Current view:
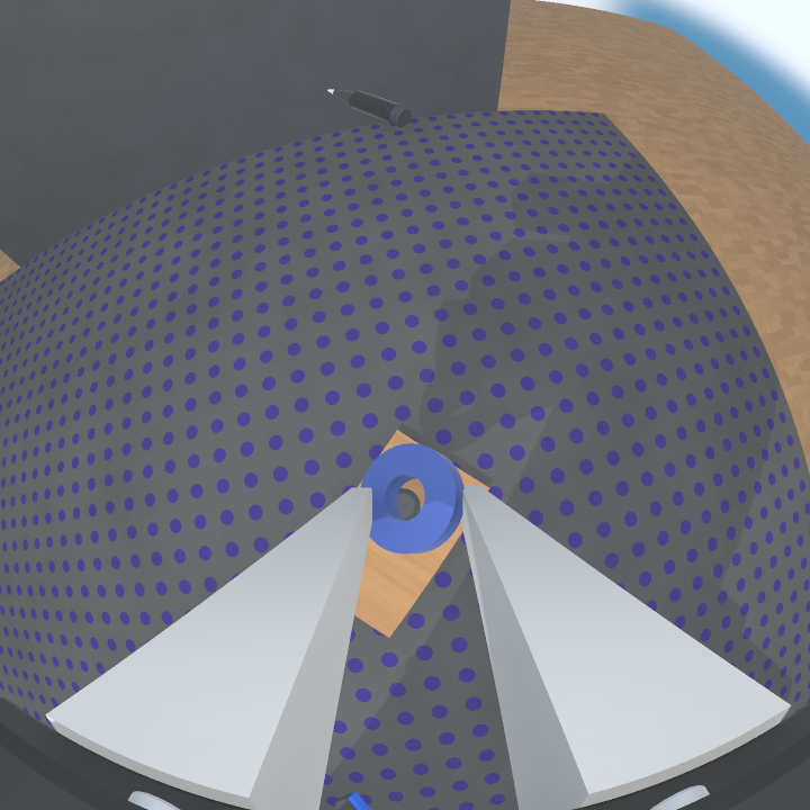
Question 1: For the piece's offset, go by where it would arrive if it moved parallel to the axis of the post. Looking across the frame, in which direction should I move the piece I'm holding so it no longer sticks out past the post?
To the left.

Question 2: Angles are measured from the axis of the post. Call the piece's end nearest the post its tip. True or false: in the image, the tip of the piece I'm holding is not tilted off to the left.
True

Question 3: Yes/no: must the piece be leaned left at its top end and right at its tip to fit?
no
